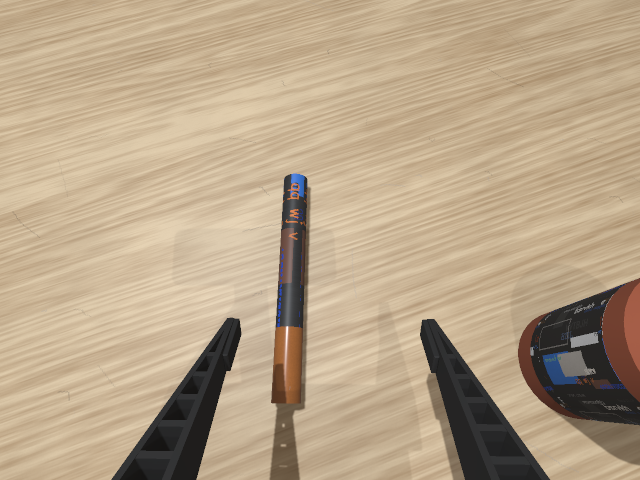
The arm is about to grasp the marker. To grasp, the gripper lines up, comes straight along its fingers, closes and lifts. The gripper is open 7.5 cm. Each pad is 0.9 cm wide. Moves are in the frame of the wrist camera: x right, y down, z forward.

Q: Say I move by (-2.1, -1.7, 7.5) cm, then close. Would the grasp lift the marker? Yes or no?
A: Yes

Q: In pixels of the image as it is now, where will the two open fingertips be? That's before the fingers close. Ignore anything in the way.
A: (231, 270) and (353, 271)

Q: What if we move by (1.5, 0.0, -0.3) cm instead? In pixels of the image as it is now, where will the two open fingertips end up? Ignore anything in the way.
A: (276, 327) and (460, 328)

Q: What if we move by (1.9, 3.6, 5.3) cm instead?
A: (295, 368) and (430, 369)

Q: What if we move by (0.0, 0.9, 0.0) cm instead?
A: (240, 347) and (420, 348)
